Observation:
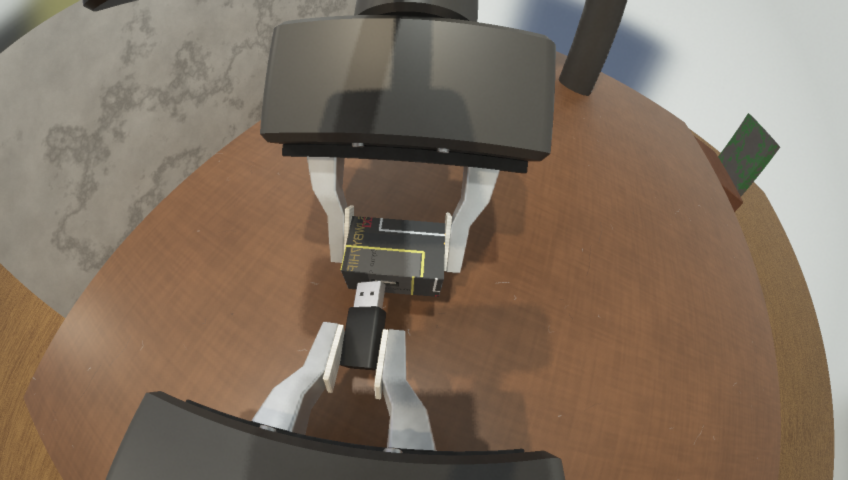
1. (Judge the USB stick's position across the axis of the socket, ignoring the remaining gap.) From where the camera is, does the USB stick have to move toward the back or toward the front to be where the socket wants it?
back

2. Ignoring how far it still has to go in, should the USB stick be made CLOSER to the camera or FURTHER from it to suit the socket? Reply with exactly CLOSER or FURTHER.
FURTHER

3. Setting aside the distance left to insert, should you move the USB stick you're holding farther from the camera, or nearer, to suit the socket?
Farther

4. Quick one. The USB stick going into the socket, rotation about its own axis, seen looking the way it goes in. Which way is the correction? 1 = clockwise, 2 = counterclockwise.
1

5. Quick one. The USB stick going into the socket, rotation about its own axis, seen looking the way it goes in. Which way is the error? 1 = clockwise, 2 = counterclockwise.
2

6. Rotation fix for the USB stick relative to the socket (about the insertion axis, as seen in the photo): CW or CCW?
CW

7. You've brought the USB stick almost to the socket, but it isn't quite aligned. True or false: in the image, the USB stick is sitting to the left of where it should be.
True

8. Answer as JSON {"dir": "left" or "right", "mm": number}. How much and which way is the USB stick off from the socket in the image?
{"dir": "left", "mm": 5.9}

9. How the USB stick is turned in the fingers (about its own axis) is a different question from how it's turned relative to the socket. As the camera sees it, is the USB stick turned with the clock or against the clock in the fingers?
against
